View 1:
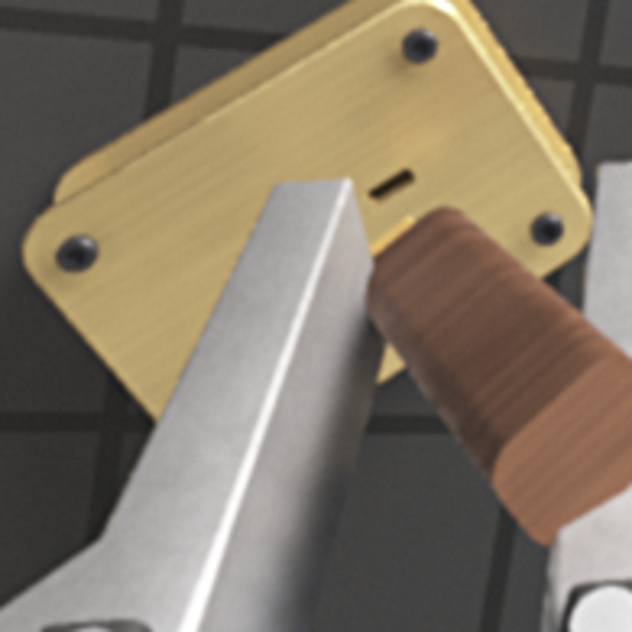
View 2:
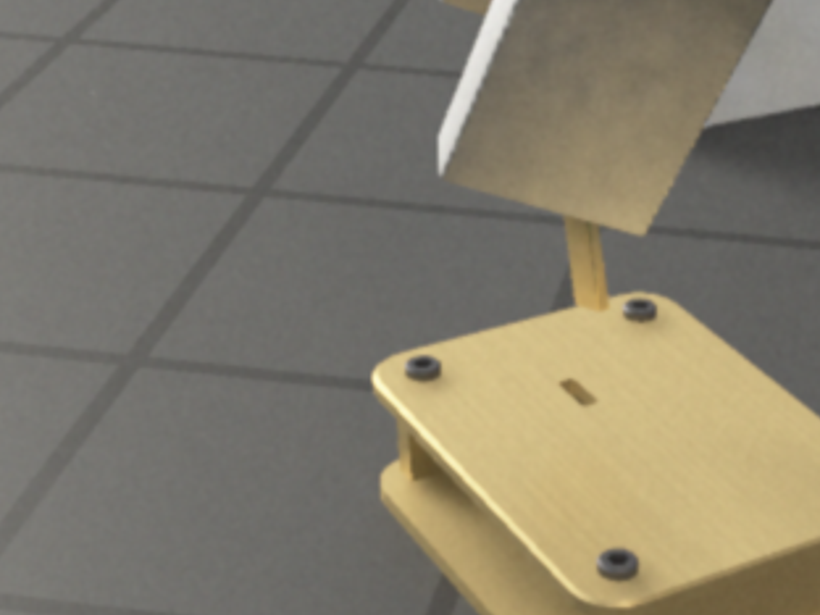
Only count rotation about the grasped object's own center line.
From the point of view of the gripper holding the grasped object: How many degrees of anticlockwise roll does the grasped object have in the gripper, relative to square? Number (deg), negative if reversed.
31
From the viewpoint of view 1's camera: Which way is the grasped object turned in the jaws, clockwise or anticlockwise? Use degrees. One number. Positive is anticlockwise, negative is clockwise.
31
